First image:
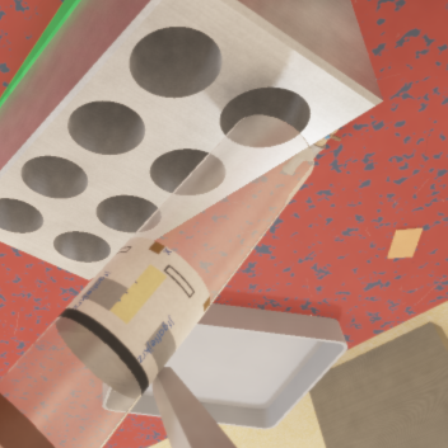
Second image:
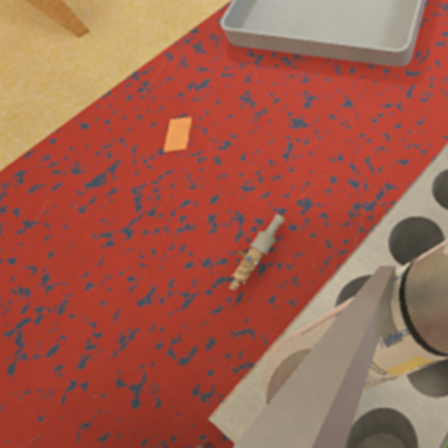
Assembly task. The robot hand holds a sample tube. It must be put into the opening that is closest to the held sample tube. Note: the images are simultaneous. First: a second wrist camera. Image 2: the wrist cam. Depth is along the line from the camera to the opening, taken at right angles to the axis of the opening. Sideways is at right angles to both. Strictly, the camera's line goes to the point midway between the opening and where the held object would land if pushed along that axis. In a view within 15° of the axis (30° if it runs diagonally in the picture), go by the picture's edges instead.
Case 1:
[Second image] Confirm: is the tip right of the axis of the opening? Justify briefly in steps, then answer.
Tip at [297, 374], opening at [304, 387]
Gap along the axis ≈ 11.3 mm
Pushed straight in, it lands at [300, 382]
Its miss has a component of 2.4 px left
Scale that way ≈ 2.98 px/mm
Offset = 2.4 / 2.98 = 0.8 mm
Final answer: no
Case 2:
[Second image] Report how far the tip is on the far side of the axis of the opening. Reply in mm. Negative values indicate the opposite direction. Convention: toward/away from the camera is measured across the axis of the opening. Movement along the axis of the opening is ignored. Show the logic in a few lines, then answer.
The second image: tip at [297, 374], opening at [304, 387]
The first image: tip at [272, 148], opening at [263, 119]
Let g be the gap along the axis, d the offset away from the second image's camera, and s the offset to the right in the second image
s ≈ -0.8 mm
In the second image it looks 5.2 mm out along the axis: 0.25 g + 0.97 d + 0.01 s = 5.2
In the first image it looks 9.6 mm out along the axis: 0.71 g + 0.68 d + 0.18 s = 9.6
Solving: g = 11.4 mm, d = 2.4 mm
Final answer: 2.4
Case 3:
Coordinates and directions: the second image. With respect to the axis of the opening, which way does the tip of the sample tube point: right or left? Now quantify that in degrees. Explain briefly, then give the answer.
Tip at [297, 374]
50 mm back along its center line: [370, 337]
If it were straight, that would be at [278, 328]
The difference has a component of 82.6 px right
At about 3.6 px/mm, that's 82.6 / 3.6 = 22.9 mm
Its back end leans asin(22.9 / 50) = 27° that way, so its tip points left
Final answer: 27° left
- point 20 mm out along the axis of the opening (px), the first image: [269, 165]
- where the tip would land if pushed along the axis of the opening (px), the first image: [269, 123]
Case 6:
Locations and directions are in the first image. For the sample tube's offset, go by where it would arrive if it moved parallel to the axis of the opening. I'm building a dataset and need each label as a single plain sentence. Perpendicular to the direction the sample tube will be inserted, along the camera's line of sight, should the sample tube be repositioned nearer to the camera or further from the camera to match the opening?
It should be repositioned nearer to the camera.
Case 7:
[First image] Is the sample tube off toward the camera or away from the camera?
away from the camera
